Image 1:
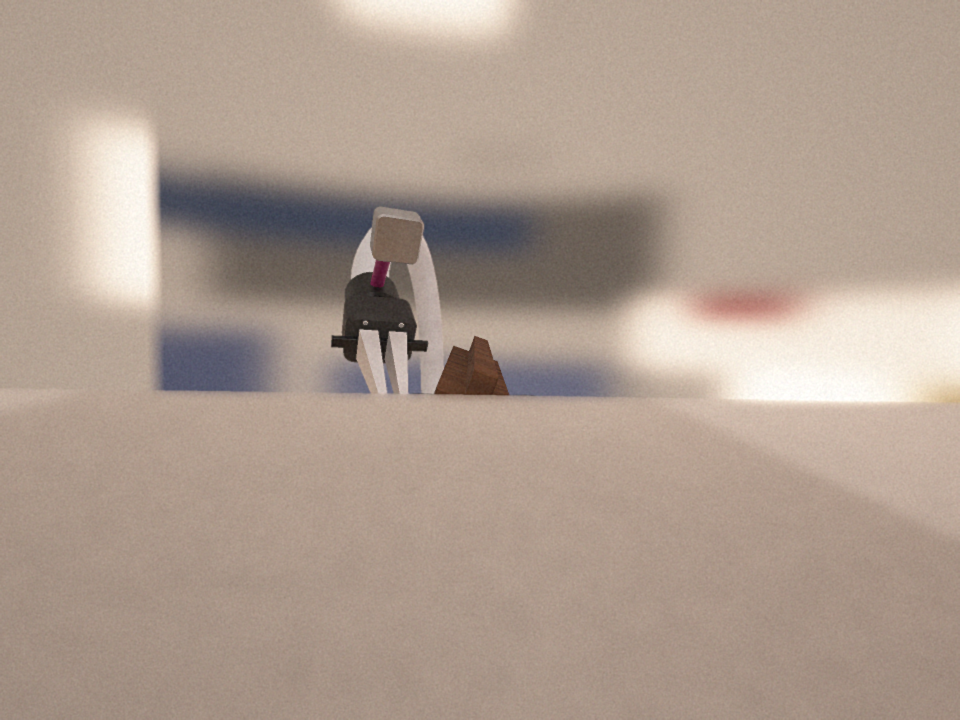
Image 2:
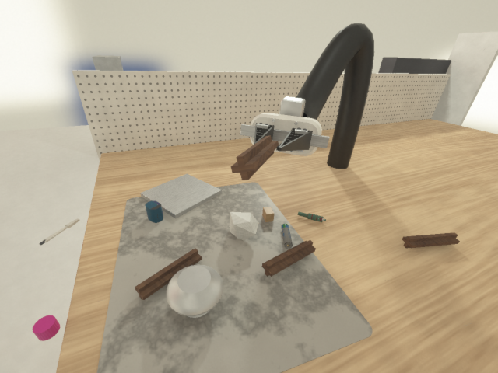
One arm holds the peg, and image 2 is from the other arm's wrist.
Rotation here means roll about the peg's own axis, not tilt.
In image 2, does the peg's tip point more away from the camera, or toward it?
toward
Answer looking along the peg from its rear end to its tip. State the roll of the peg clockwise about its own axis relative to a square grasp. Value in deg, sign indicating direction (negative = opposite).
19
